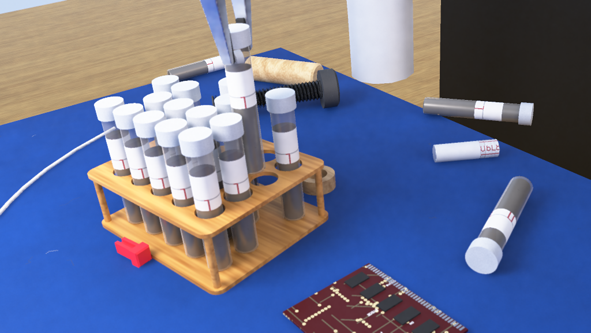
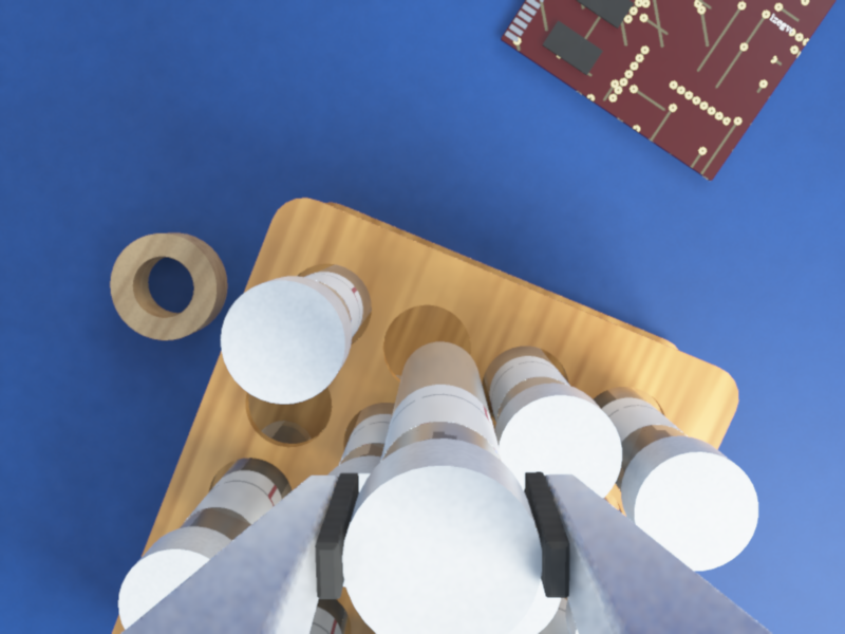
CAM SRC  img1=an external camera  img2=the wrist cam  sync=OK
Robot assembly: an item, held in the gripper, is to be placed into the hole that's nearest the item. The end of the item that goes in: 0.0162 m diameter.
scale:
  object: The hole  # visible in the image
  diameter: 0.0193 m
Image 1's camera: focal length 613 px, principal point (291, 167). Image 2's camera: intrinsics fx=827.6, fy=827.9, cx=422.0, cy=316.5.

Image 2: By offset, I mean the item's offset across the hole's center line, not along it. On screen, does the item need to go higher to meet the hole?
Yes

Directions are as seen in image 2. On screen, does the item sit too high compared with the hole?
No

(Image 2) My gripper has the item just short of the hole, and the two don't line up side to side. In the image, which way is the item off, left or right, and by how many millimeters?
Right, 3.0 mm

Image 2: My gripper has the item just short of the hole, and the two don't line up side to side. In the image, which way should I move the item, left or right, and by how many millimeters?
Left, 3.0 mm

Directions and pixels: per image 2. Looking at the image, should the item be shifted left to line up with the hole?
Yes
